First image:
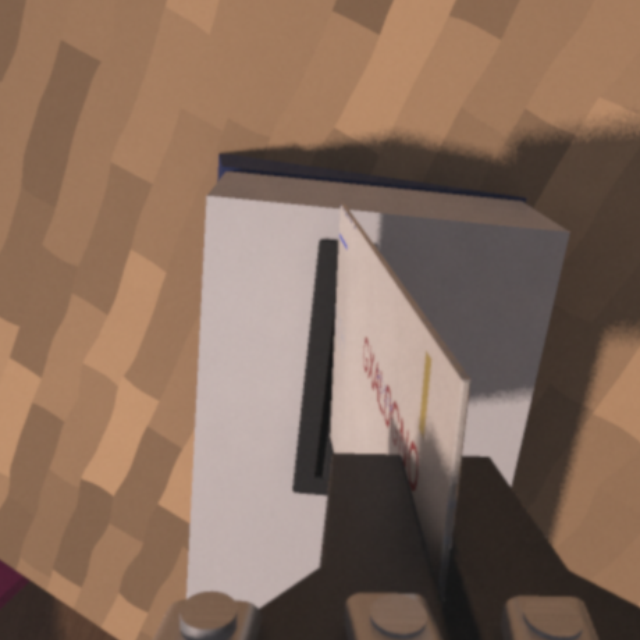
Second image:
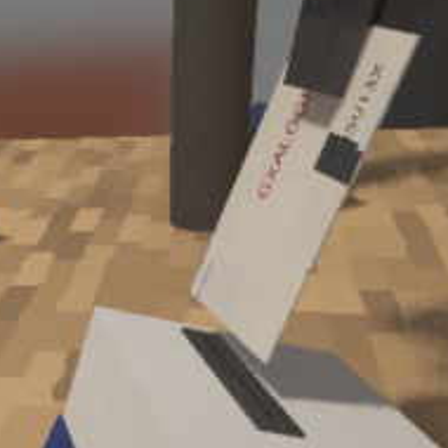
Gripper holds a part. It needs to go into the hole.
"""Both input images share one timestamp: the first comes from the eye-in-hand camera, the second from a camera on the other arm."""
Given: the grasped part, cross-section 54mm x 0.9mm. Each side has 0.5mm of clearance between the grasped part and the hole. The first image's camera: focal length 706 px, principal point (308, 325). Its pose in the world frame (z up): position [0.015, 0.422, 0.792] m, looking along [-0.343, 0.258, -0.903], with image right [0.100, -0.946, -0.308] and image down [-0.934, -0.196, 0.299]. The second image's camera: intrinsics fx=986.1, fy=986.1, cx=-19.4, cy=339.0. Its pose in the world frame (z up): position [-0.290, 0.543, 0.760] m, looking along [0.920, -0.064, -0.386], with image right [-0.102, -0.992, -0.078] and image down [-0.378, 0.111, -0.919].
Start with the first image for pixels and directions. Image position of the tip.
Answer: (337, 326)

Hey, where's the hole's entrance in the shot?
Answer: (331, 377)

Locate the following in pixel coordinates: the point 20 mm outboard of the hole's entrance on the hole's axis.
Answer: (334, 417)

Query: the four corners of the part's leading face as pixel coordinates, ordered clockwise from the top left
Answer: (340, 210), (344, 210), (334, 430), (330, 430)

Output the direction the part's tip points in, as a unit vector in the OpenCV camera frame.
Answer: [-0.09, -0.35, 0.93]

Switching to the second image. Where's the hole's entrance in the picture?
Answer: (237, 374)

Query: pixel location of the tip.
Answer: (225, 325)

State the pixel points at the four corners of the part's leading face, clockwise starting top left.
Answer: (190, 293), (193, 293), (265, 363), (262, 362)

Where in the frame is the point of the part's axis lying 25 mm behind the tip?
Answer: (261, 244)

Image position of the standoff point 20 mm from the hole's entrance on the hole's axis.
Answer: (261, 306)

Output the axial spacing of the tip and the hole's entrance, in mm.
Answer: 8 mm

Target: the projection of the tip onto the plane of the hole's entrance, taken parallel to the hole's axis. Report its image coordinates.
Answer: (216, 351)

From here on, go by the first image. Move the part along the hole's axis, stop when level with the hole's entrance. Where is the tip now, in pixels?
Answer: (335, 314)

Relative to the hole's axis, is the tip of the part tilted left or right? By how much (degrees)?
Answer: Left, 5.0°

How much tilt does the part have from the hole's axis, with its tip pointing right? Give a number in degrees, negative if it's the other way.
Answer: -5.0

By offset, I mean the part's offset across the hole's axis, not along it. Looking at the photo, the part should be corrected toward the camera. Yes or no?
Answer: No

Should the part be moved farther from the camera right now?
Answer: Yes

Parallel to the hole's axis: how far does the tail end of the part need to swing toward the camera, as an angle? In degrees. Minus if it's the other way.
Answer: +0.8

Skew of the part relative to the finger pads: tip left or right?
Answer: Left

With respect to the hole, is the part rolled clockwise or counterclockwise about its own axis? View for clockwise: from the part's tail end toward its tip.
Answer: Counterclockwise

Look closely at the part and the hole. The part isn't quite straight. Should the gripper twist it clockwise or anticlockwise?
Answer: clockwise

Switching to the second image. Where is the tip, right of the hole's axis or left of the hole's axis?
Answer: Left

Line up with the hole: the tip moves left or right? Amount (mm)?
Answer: Right, 8 mm
